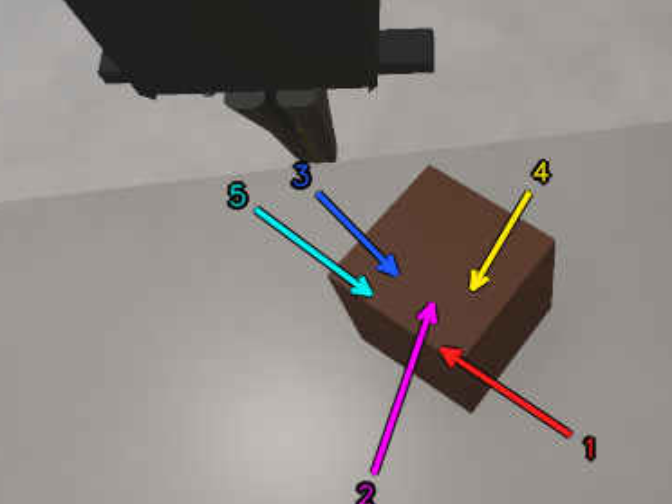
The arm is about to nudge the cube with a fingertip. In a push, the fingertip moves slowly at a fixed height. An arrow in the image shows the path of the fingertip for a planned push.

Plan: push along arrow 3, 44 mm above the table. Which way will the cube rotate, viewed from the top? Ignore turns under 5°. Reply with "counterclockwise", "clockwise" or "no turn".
counterclockwise
